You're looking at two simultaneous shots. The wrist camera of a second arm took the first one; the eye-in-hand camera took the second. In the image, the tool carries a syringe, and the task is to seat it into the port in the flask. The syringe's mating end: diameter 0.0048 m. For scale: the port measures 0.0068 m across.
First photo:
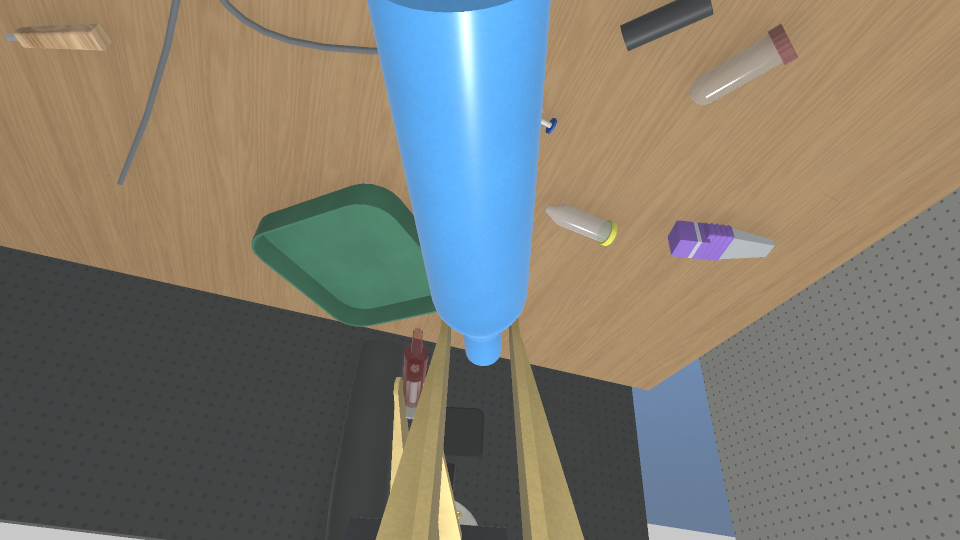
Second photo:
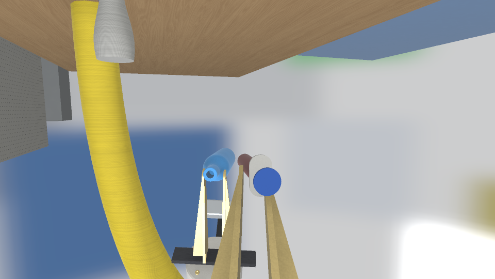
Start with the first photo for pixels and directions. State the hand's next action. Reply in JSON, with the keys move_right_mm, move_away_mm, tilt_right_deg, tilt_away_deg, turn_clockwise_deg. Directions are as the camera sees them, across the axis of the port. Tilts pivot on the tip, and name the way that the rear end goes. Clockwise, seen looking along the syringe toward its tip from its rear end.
{"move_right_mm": 22.4, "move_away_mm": -23.7, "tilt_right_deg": 9, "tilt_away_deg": -2, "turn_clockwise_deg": 0}
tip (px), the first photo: (417, 332)
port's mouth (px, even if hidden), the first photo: (483, 349)
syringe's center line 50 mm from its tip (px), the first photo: (414, 378)
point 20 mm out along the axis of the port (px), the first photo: (485, 372)
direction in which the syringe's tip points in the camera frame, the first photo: [0.13, -0.54, -0.83]
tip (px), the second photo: (241, 157)
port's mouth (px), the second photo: (210, 174)
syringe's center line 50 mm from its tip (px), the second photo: (251, 167)
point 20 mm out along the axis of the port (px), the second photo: (206, 178)
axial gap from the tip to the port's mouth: 23.1 mm
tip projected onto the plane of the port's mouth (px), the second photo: (242, 154)
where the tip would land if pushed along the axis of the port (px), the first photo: (409, 303)
